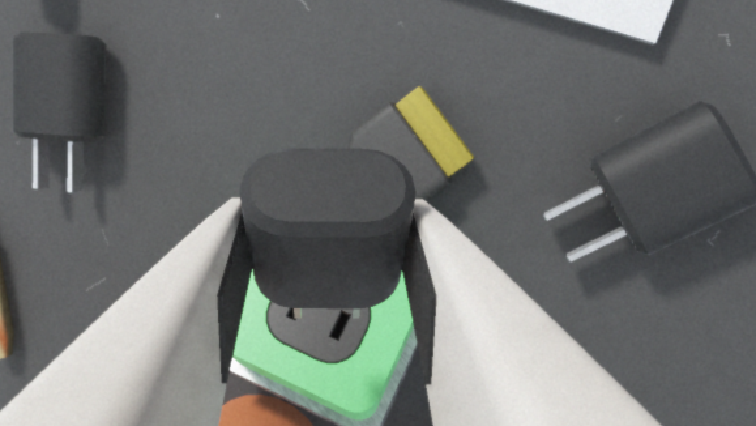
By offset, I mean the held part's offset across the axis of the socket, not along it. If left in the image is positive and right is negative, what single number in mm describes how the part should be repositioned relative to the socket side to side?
+4.3 mm

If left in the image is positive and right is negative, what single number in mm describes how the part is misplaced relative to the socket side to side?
-4.3 mm

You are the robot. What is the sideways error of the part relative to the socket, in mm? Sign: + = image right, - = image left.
+4.3 mm

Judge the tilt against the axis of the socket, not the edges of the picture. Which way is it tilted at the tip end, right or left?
left

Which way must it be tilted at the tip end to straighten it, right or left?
right

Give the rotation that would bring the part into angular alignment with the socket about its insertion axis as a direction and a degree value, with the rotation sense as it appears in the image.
clockwise 25.8 deg

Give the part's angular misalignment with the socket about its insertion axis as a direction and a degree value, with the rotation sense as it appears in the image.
anticlockwise 25.8 deg

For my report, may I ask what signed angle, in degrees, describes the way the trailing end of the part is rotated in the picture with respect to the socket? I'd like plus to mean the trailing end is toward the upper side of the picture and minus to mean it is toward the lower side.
+10.3°

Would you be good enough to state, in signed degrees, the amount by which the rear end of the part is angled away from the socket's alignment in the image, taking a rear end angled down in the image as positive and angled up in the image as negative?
-10.3°

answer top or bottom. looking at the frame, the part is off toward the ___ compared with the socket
bottom

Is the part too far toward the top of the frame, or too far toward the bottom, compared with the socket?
Too far toward the bottom

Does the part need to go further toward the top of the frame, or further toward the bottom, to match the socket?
Further toward the top
